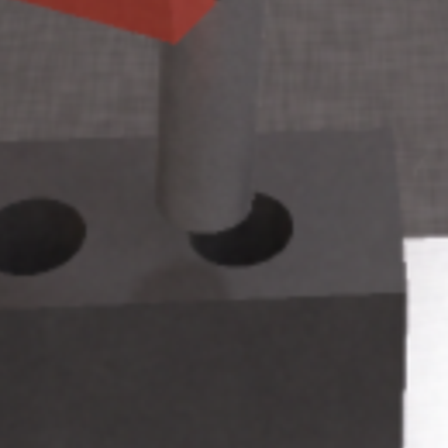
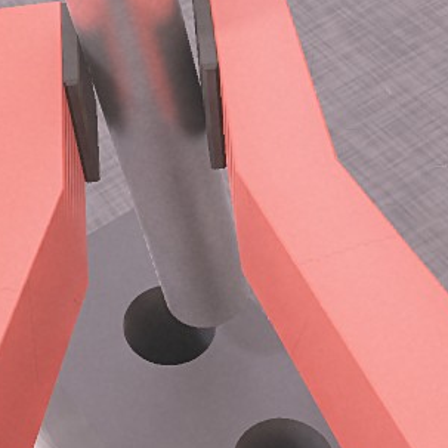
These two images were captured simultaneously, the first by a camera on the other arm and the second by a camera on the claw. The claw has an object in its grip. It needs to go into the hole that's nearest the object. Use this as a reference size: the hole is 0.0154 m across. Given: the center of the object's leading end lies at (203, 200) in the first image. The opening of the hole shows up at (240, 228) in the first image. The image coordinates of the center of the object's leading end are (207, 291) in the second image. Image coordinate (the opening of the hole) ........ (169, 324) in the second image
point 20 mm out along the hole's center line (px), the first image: (232, 125)
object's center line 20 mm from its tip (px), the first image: (209, 82)
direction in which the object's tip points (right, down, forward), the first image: [-0.12, 0.79, 0.60]
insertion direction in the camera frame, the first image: [-0.02, 0.74, 0.68]
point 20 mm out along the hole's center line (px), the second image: (161, 253)
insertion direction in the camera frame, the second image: [0.14, 0.69, 0.71]
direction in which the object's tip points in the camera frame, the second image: [0.27, 0.70, 0.66]
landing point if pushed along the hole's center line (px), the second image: (209, 327)
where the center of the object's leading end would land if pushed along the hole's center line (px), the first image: (208, 254)
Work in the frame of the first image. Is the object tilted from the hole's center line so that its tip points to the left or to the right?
left
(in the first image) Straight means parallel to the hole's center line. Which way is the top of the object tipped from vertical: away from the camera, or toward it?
away
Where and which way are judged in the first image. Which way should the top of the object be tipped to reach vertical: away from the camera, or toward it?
toward
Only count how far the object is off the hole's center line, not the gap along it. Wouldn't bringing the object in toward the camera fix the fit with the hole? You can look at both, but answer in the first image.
No
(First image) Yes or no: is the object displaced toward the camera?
Yes
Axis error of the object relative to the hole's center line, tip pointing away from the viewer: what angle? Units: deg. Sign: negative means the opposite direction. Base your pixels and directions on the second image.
-2.6
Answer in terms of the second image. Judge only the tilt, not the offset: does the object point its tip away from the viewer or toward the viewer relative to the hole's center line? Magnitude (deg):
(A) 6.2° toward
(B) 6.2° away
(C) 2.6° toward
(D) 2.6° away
C
